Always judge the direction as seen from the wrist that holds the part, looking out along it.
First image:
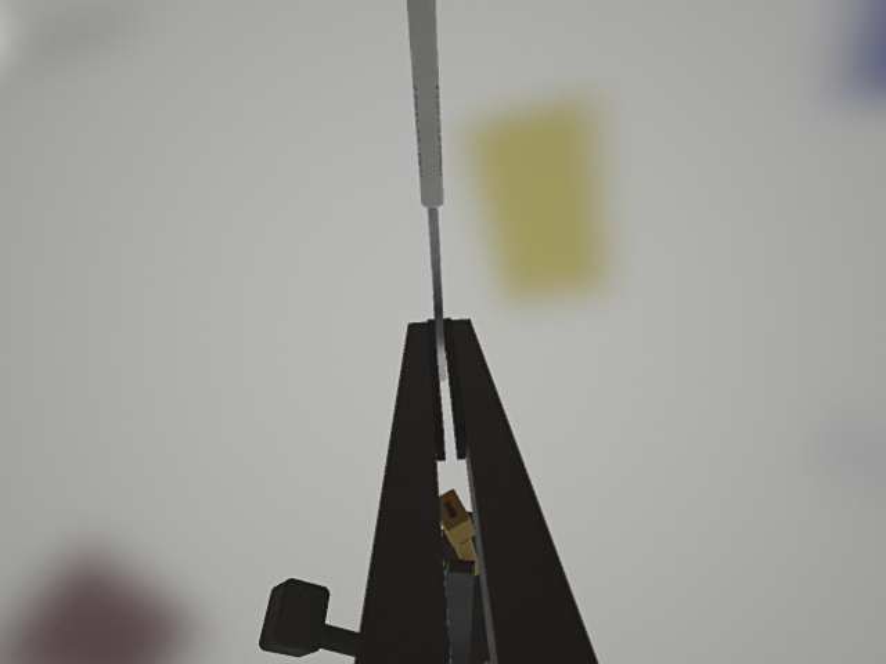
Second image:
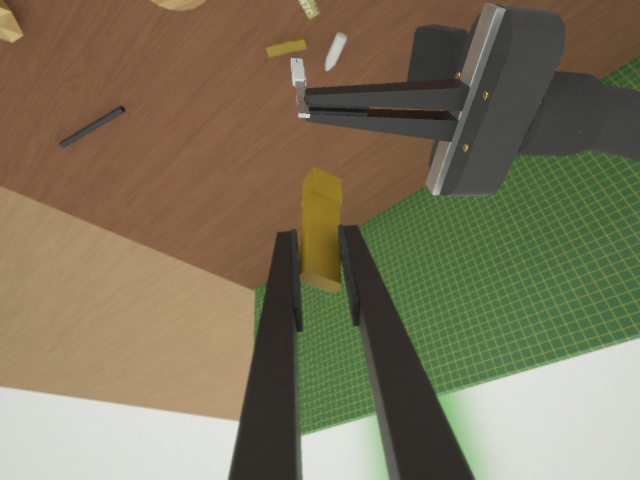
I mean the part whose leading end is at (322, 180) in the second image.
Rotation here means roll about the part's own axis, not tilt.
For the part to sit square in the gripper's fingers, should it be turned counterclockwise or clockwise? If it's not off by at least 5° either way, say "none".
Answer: counterclockwise
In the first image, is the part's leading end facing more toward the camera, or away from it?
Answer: toward
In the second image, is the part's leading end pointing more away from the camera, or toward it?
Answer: away
